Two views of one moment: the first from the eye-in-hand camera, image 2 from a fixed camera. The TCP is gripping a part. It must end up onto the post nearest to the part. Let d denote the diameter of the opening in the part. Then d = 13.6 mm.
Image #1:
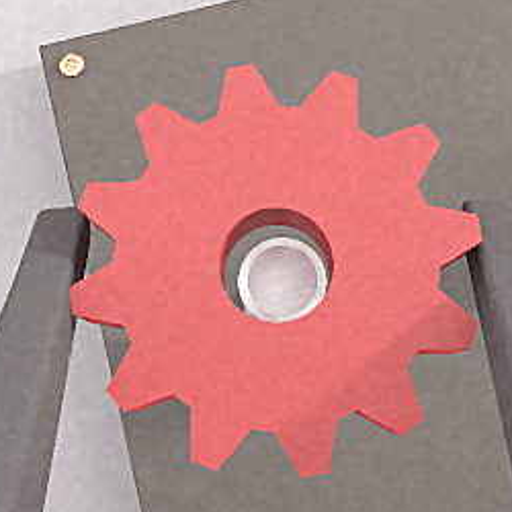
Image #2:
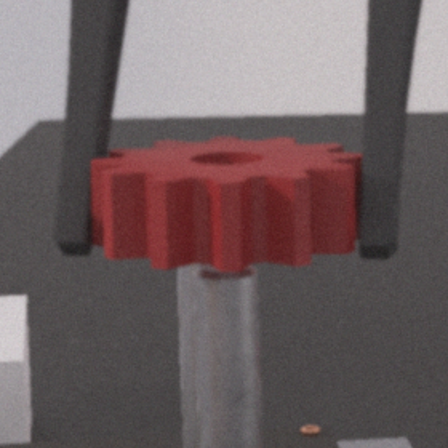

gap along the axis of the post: 4.7 mm
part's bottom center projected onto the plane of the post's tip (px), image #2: (229, 265)
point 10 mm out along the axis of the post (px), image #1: (283, 272)
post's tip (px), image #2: (224, 265)
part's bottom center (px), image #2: (228, 240)
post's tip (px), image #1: (282, 280)
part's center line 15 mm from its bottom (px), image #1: (276, 264)
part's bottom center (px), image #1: (276, 277)
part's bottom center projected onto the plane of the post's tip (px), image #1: (276, 280)
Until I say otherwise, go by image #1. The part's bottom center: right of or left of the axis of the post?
left
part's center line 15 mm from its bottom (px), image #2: (227, 159)
